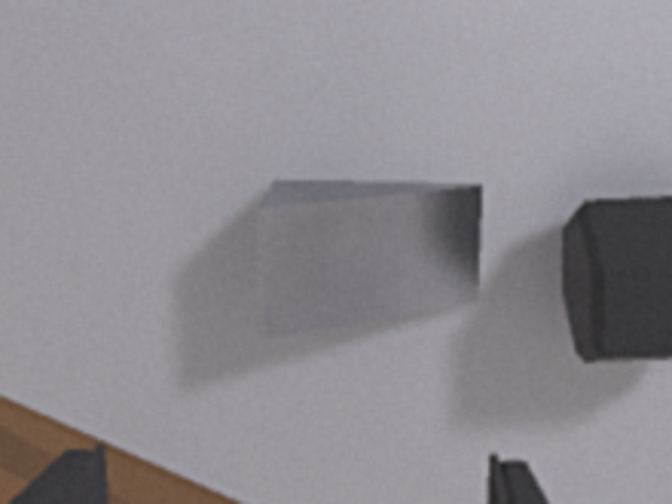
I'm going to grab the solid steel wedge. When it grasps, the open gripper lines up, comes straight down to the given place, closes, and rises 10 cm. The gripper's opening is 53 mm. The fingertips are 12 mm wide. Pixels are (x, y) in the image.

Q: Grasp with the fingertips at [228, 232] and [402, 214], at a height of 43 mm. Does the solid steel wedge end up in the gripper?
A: No.
